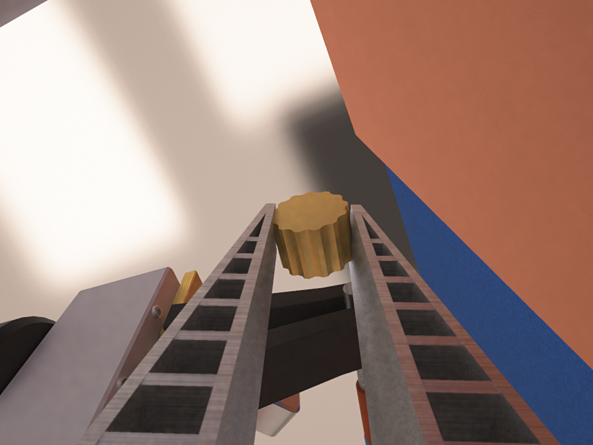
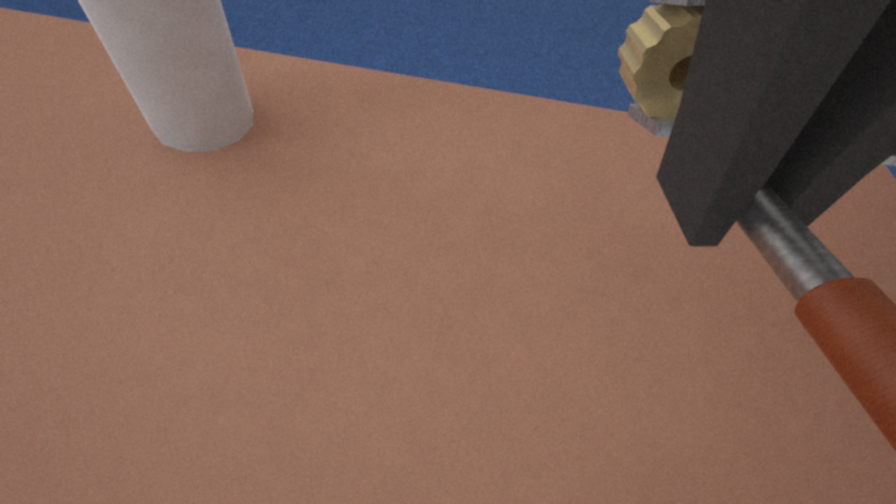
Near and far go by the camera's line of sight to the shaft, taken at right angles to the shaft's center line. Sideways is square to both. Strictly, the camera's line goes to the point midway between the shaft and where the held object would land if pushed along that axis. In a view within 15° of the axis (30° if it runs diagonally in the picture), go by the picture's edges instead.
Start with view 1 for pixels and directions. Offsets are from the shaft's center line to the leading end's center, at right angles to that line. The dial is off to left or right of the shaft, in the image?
Left
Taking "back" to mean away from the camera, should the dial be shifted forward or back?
forward
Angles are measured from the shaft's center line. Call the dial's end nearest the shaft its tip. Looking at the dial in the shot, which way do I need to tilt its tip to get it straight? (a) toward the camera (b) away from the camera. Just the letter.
a
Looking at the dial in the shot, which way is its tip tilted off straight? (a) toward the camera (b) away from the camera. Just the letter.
b
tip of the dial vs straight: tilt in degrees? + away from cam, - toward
+4°
